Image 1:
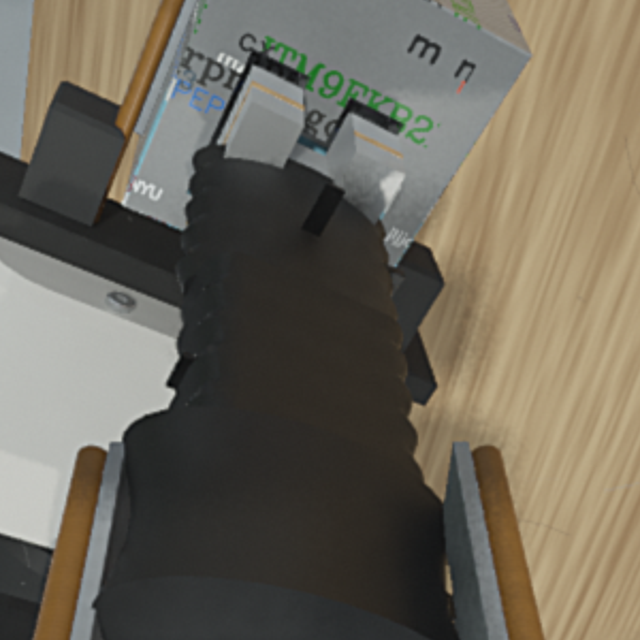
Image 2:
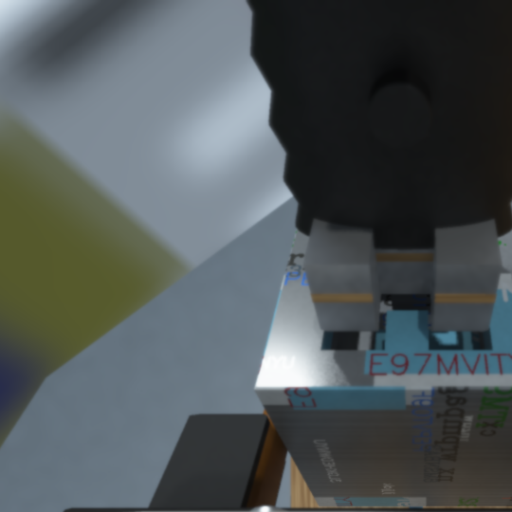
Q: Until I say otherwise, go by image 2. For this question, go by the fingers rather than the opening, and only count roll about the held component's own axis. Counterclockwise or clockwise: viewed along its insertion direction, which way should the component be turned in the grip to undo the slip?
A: It should be turned counterclockwise in the grip.
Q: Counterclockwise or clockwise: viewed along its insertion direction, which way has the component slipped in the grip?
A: It has slipped clockwise in the grip.
